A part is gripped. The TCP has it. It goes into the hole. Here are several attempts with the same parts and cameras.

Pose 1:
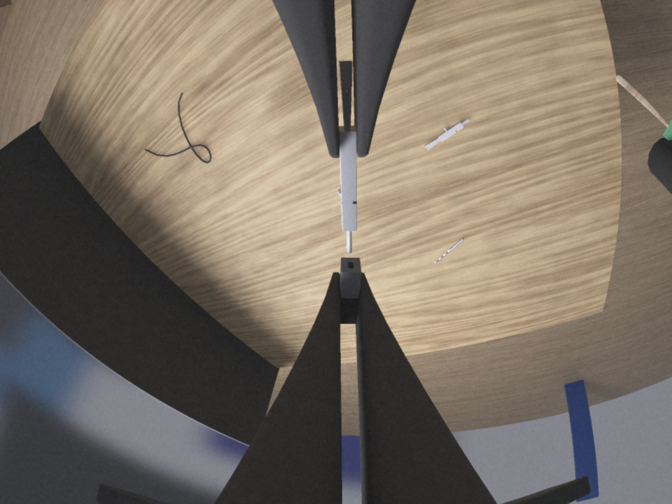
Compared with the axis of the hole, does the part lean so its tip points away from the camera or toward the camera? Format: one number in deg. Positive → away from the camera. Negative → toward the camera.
4

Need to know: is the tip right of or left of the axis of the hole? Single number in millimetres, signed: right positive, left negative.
-1

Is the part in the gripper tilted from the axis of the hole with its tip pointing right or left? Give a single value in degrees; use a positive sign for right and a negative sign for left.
4

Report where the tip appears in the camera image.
[349, 250]

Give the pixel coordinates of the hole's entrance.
[350, 264]

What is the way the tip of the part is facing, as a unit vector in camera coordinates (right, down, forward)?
[0.03, 0.80, 0.59]

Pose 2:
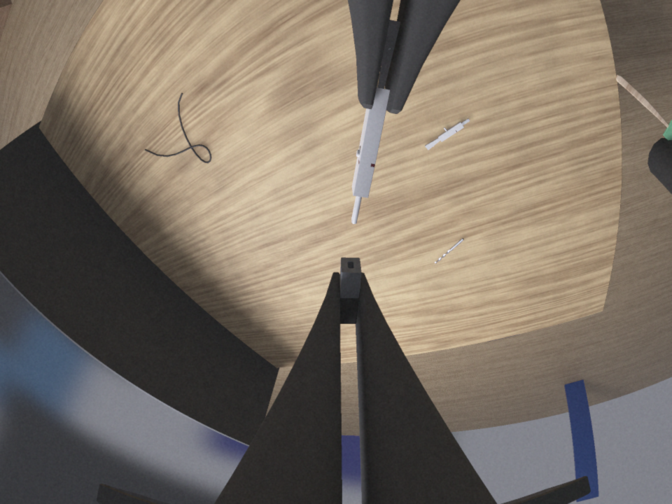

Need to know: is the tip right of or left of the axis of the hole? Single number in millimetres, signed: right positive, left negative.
0

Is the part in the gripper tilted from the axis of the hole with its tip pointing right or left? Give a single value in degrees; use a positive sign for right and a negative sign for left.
-7

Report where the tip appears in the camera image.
[354, 221]

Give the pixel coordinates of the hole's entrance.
[350, 264]

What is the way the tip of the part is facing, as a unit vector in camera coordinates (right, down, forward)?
[-0.15, 0.83, 0.54]

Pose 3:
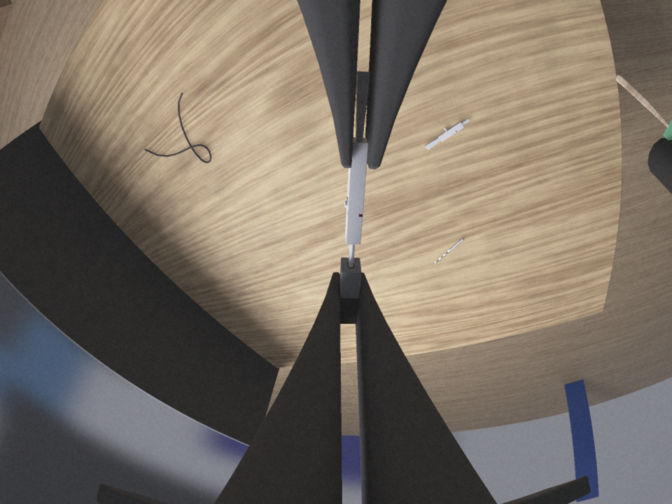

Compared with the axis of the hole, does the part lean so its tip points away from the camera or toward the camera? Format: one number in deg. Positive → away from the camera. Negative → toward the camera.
0

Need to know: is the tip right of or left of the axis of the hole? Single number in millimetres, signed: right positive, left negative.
0

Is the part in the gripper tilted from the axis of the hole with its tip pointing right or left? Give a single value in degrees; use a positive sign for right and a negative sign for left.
0

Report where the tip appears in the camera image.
[350, 264]

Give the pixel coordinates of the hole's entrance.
[350, 264]

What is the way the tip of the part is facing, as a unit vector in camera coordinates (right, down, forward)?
[-0.04, 0.84, 0.54]

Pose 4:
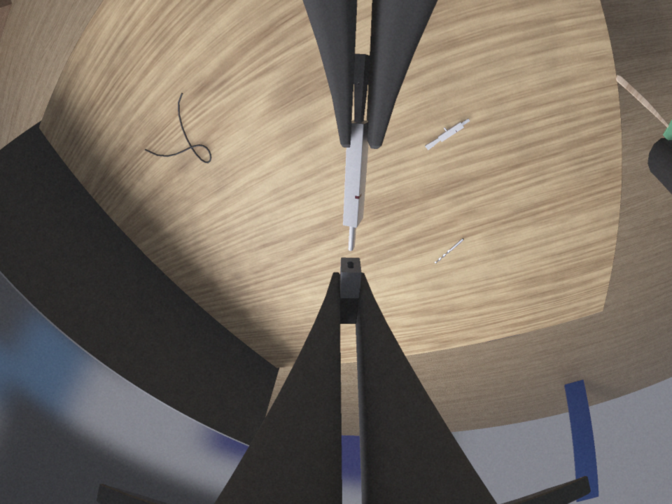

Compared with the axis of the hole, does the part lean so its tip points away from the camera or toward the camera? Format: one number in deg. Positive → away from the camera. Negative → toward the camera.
0

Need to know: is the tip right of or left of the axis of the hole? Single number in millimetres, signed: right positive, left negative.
0

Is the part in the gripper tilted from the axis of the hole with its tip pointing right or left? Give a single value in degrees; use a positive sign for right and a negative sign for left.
0

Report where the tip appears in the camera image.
[351, 248]

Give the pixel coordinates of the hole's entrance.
[350, 264]

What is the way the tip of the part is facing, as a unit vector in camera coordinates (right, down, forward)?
[-0.03, 0.84, 0.55]

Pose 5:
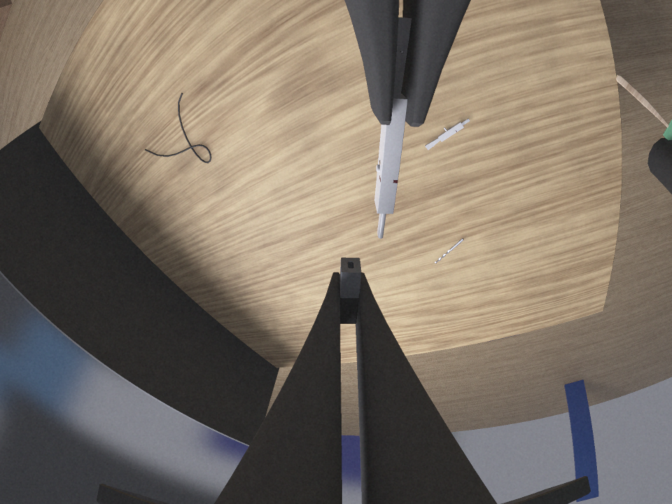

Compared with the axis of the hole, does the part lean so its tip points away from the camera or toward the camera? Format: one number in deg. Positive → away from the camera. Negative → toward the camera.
7

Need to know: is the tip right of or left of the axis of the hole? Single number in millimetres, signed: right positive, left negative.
8

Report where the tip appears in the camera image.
[380, 235]

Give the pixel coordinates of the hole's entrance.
[350, 264]

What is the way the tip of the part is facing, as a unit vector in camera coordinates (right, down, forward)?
[-0.02, 0.77, 0.64]

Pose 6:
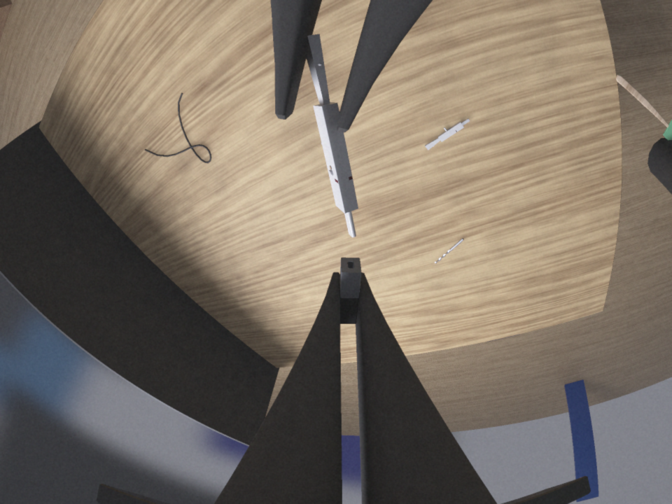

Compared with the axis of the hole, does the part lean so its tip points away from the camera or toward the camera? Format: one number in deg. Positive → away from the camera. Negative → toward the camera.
2

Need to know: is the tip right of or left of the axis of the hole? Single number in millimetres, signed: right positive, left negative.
0

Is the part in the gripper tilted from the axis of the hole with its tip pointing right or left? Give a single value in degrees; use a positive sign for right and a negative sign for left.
13

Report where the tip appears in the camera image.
[352, 234]

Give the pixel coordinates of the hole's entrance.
[350, 264]

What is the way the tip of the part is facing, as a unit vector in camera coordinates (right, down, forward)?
[0.19, 0.82, 0.55]

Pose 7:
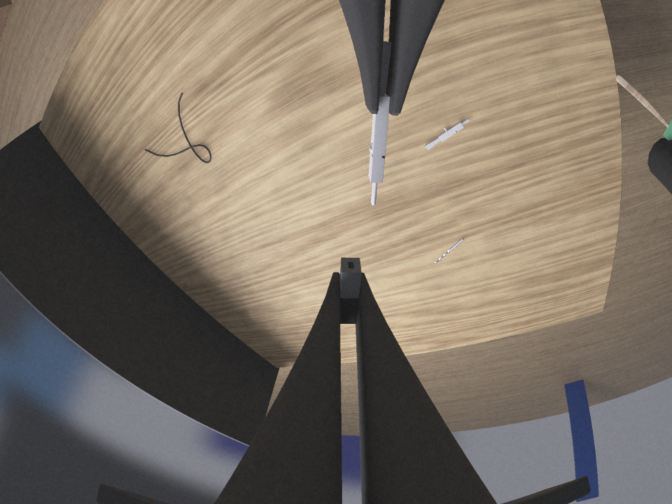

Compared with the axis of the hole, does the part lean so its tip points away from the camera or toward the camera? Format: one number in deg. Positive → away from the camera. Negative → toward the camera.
1

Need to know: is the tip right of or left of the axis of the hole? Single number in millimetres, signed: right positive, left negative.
6

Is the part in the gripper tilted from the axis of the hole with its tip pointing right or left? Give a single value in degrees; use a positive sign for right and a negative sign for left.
0

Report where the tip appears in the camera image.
[373, 203]

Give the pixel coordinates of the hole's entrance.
[350, 264]

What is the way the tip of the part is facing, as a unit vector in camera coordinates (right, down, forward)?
[-0.03, 0.83, 0.56]
